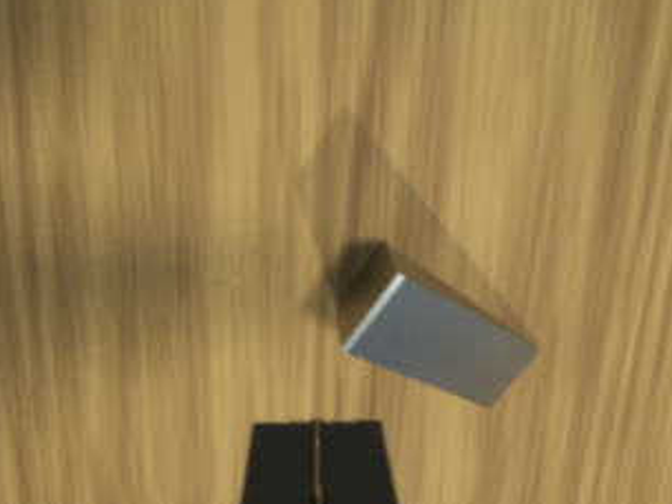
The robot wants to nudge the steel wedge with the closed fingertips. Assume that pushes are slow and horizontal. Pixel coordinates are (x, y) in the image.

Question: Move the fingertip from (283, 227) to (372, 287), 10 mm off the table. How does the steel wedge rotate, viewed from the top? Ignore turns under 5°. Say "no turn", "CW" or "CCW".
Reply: no turn
